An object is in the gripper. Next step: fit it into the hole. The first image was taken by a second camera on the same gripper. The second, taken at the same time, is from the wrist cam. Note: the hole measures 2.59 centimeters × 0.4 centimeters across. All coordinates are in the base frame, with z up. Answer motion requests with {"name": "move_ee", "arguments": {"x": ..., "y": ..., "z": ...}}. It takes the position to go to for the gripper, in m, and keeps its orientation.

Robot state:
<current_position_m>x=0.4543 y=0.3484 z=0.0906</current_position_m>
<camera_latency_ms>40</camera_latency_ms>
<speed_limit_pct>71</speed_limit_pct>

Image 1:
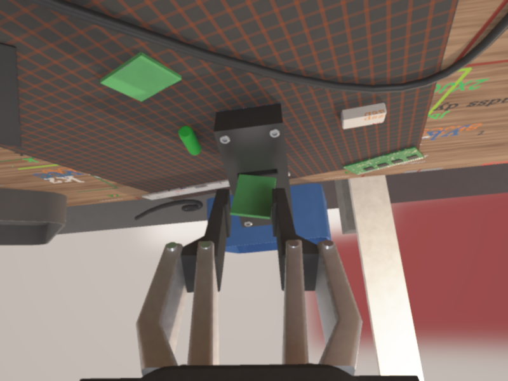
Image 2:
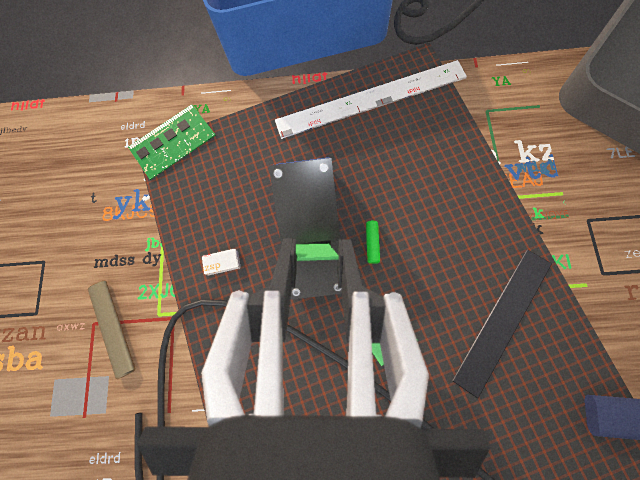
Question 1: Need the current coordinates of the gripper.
x=0.4543 y=0.3484 z=0.0906
